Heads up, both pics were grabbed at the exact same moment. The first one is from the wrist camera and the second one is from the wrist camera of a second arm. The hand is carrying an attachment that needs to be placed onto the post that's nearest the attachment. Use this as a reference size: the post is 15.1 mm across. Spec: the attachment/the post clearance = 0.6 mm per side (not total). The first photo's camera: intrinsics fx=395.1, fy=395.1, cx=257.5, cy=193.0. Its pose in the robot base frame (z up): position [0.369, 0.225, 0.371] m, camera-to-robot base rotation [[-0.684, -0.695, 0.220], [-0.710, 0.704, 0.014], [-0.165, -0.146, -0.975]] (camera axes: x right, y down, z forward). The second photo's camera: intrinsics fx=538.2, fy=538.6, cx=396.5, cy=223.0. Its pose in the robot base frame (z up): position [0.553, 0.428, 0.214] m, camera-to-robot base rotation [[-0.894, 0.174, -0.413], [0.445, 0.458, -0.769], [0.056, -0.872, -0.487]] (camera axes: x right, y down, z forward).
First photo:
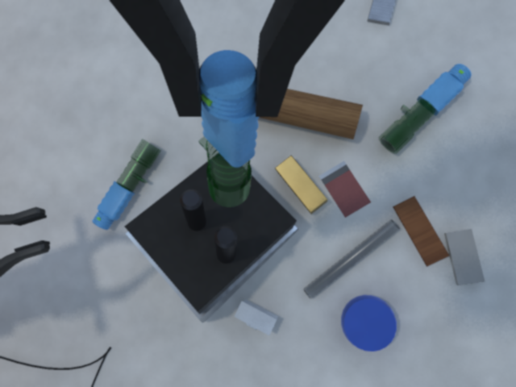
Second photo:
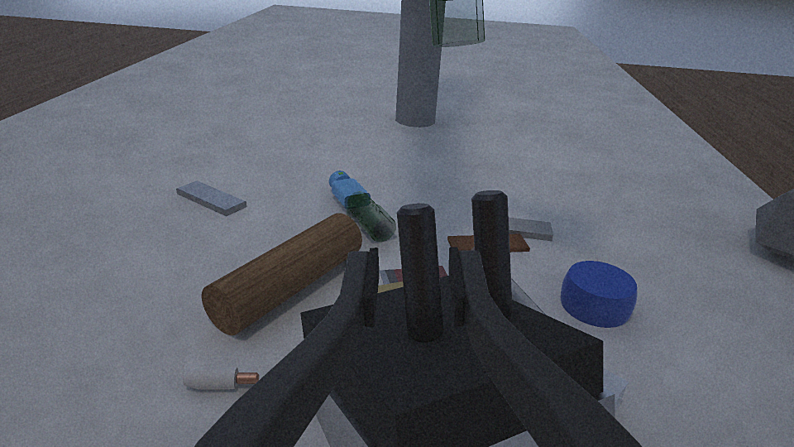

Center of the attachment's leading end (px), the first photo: [229, 188]
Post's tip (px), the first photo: [225, 236]
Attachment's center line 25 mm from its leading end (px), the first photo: [229, 167]
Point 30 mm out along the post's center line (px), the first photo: [225, 223]
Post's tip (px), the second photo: [489, 192]
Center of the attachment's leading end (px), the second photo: [458, 44]
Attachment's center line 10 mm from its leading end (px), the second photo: [457, 18]
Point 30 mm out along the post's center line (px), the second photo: [485, 120]
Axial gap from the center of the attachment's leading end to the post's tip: 61.5 mm
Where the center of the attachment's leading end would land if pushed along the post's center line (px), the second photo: [467, 192]
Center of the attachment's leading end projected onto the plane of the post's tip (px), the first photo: [229, 222]

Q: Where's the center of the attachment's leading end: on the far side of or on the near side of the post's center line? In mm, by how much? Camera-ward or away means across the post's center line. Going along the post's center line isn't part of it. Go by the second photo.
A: Far side, 3.6 mm

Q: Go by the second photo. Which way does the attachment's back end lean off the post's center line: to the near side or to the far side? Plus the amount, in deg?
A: 0 deg

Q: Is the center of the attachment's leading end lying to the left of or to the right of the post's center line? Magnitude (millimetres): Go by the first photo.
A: Right, 2.4 mm
